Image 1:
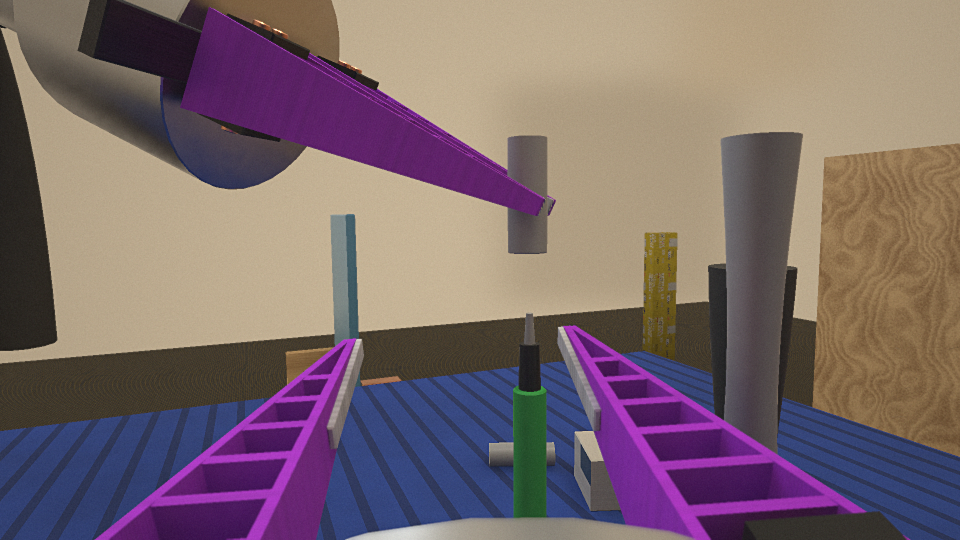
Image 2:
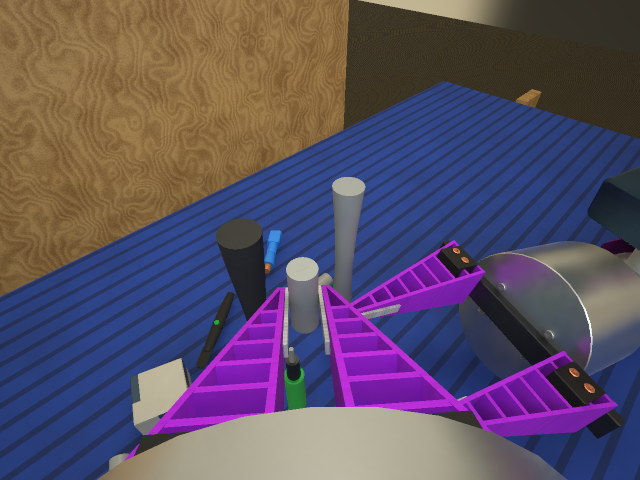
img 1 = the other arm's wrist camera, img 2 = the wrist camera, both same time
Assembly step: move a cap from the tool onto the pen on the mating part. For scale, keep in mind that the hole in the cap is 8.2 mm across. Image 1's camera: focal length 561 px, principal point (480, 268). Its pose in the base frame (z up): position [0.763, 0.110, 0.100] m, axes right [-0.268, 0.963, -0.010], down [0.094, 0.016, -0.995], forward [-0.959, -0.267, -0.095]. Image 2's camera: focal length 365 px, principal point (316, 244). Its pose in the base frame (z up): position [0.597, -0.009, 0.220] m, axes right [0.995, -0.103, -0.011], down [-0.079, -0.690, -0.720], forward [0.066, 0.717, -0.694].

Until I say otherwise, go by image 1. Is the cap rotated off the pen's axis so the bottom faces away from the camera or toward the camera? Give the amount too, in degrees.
0 degrees
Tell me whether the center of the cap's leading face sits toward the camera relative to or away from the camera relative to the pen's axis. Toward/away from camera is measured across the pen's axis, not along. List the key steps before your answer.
Image 1: bottom at (527, 252), pen at (529, 313)
Image 2: bottom at (305, 321), pen at (291, 349)
Let g be the gap along the axis, d the offset away from image 1's camera, and s the offset to the right in image 1
s ≈ -0.6 mm
In image 1 it looks 17.9 mm out along the axis: 0.98 g + 0.17 d = 17.9
In image 2 it looks 7.2 mm across the axis (right is positive): -0.99 d - 0.14 s = 7.2
Solving: g = 19.5 mm, d = -7.2 mm
Final answer: Toward
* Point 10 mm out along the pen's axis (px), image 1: (529, 281)
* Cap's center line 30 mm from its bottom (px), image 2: (302, 275)
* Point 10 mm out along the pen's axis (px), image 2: (289, 337)
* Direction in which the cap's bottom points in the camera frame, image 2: [0.01, 0.72, 0.69]
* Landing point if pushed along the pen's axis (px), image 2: (306, 346)
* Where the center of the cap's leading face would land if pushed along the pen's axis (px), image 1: (527, 317)
